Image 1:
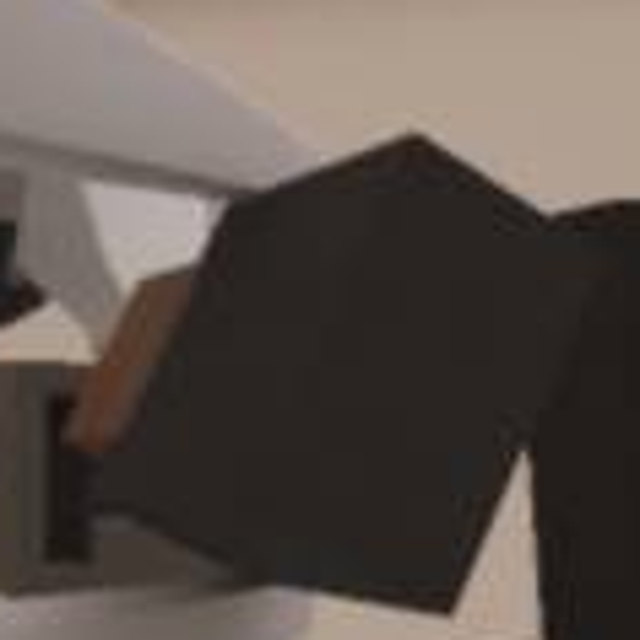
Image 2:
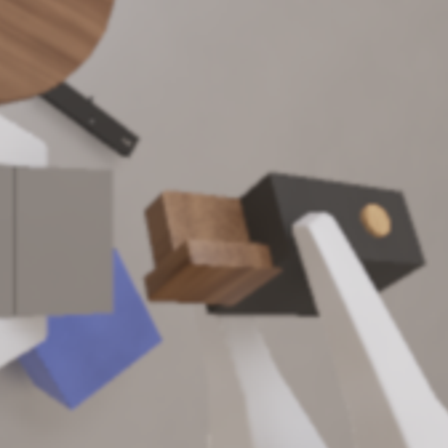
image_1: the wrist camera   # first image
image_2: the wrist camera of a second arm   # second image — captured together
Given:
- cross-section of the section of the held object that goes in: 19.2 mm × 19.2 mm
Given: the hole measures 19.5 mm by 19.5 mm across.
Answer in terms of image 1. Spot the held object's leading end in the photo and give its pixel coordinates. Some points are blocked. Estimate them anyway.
(173, 399)
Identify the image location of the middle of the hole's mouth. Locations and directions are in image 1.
(127, 481)
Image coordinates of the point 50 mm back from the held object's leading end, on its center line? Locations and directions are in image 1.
(374, 380)
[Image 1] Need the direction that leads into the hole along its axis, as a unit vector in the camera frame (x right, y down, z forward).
[-0.54, -0.01, 0.84]
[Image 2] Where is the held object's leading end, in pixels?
(160, 240)
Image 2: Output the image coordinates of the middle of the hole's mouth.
(80, 241)
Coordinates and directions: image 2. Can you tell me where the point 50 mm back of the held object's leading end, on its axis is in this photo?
(340, 254)
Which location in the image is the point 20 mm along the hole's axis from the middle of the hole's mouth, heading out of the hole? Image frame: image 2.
(161, 241)
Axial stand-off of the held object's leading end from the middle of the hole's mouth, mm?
13.3 mm
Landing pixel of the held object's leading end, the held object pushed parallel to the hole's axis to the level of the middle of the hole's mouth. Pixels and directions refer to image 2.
(102, 240)
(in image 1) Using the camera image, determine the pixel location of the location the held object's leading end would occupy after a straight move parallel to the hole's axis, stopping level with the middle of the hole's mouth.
(129, 397)
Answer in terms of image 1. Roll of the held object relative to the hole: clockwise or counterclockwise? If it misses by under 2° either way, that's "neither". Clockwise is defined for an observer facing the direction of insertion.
Clockwise
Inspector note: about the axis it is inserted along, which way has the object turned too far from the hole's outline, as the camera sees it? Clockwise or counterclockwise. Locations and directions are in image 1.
clockwise
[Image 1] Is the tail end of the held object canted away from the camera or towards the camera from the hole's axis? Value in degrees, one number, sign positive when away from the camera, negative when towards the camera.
-4
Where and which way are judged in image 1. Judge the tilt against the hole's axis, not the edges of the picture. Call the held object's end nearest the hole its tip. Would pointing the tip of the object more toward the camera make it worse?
No
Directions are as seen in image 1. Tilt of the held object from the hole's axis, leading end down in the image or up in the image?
Down
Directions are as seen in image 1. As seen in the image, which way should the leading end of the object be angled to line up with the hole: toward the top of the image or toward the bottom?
top
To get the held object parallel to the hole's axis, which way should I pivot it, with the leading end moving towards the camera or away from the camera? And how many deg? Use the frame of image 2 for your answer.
Towards, 3°
